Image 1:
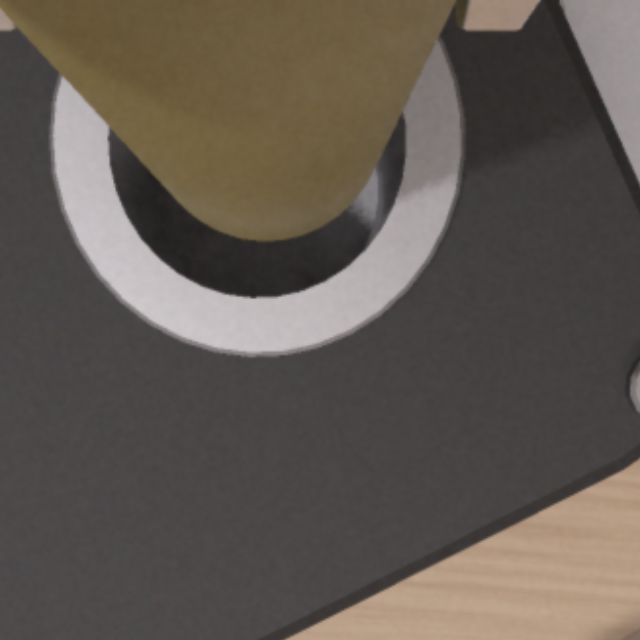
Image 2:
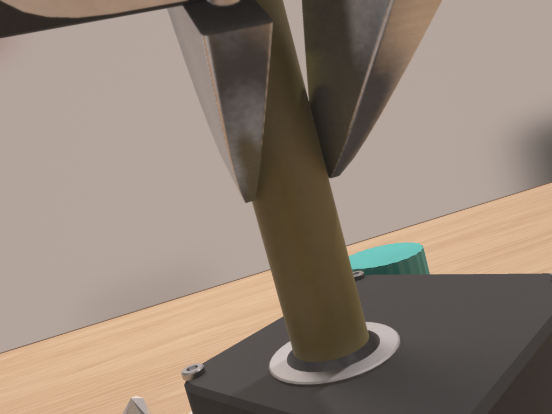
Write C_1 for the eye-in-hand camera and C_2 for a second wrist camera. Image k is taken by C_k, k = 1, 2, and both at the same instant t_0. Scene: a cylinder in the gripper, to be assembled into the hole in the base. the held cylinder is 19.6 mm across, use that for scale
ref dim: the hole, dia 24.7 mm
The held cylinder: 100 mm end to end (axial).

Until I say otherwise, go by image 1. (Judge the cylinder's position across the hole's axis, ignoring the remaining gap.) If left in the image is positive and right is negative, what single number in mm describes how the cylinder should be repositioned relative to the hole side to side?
+1 mm

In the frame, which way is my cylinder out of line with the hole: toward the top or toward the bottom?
top

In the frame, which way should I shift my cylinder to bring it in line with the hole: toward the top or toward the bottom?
bottom
